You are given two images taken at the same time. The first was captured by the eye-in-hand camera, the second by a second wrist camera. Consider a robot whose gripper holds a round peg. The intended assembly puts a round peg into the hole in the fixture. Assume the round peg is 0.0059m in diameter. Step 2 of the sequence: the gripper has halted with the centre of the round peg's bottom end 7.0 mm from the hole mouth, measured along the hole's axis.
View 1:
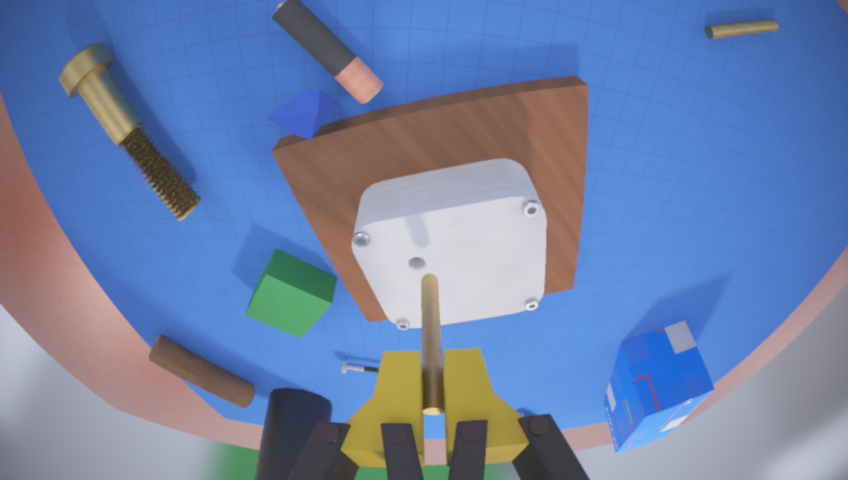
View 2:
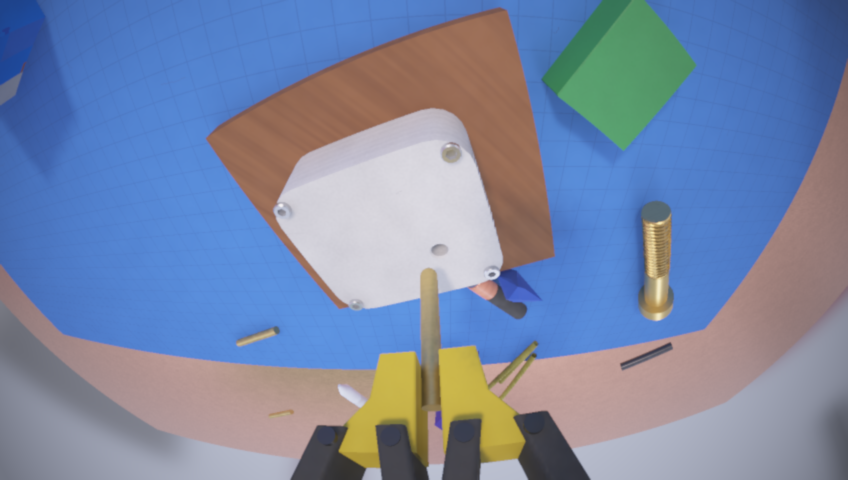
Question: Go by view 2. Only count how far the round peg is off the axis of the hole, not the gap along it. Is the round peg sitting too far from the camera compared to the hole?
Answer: Yes
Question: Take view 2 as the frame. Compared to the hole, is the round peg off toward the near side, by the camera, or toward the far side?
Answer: Toward the far side, 2 mm.
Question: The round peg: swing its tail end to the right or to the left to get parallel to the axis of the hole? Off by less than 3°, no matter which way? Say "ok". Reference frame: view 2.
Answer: ok
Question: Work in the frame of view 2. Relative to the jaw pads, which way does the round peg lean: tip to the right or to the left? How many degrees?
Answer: 0°
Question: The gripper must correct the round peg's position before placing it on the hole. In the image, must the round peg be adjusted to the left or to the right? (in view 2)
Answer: To the right
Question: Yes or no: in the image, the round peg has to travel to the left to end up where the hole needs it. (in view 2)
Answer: No
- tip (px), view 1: (429, 275)
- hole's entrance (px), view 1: (416, 264)
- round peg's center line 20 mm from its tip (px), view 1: (430, 324)
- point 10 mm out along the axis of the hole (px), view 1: (416, 285)
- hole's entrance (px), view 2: (439, 251)
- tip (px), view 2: (428, 270)
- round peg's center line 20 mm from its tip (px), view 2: (430, 318)
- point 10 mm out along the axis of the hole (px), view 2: (441, 272)
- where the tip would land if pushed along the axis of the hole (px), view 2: (428, 255)
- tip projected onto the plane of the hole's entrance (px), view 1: (428, 261)
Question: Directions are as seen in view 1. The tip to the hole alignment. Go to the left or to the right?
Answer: left
